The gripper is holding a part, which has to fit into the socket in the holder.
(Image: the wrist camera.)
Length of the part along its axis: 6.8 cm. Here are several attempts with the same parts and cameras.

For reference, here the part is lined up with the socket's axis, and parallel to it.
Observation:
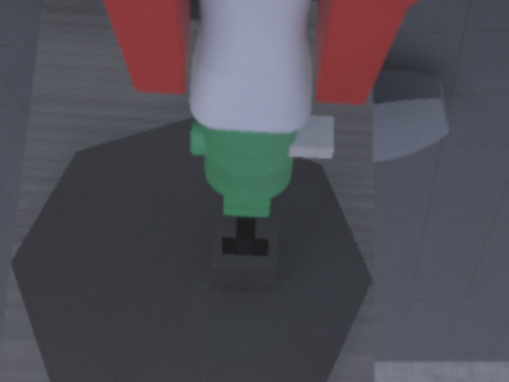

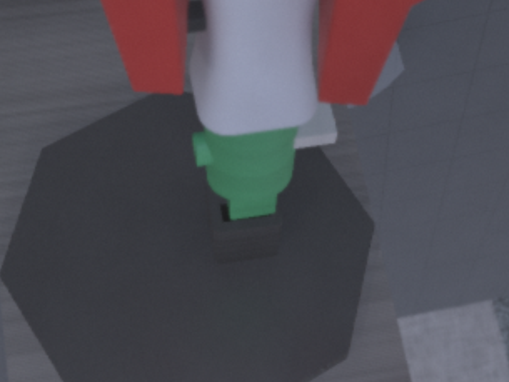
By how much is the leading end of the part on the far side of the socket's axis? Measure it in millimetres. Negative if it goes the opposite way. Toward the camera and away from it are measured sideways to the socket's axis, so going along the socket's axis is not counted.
-3.4
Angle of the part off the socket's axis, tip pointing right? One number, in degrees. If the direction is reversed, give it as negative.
0
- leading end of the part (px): (248, 205)

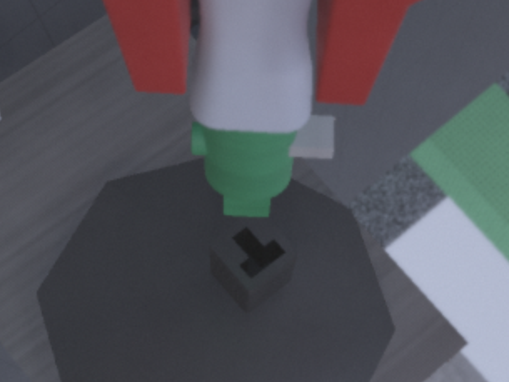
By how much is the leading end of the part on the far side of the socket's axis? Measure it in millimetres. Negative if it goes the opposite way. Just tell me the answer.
2.6
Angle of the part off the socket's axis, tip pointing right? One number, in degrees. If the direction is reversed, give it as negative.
1
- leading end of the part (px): (246, 205)

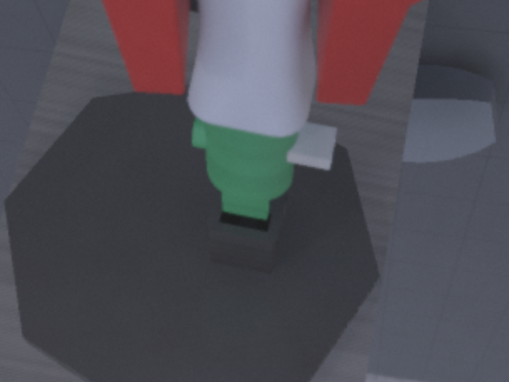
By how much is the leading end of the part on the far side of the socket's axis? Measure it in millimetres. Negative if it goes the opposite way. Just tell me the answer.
-0.3
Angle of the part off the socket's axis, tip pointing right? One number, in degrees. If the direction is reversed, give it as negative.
0
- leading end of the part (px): (248, 204)

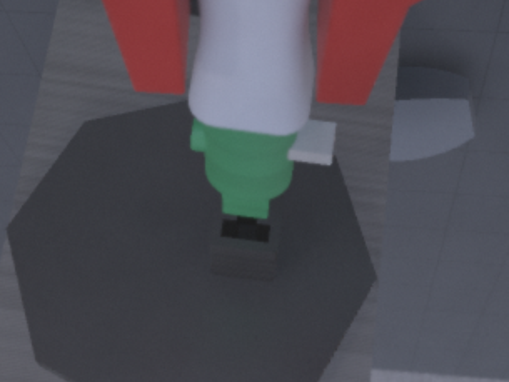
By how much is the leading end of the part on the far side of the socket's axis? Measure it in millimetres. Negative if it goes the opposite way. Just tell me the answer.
-0.3
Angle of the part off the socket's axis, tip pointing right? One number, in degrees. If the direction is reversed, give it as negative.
0
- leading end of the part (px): (247, 205)

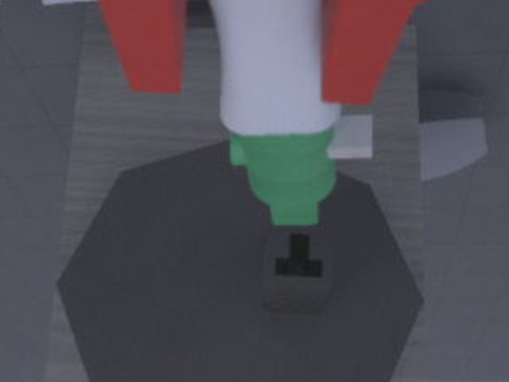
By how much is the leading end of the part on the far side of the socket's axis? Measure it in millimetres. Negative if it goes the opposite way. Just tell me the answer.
3.3
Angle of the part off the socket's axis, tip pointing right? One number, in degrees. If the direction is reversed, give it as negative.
8
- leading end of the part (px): (297, 213)

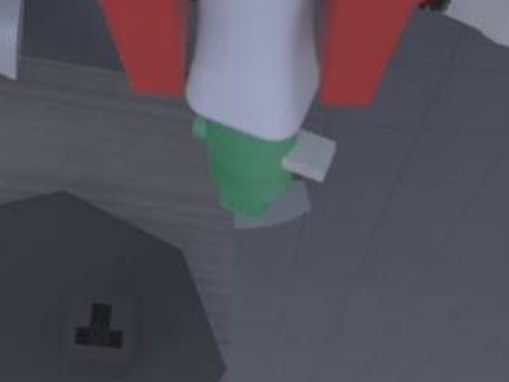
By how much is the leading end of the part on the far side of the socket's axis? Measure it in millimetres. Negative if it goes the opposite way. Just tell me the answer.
21.2
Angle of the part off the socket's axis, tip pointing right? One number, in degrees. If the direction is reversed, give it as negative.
9
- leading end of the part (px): (248, 205)

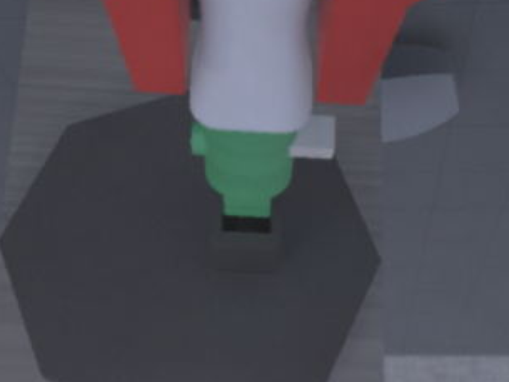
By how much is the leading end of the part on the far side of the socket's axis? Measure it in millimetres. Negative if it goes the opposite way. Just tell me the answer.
0.3
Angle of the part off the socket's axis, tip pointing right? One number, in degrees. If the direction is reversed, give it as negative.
0
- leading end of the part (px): (247, 204)
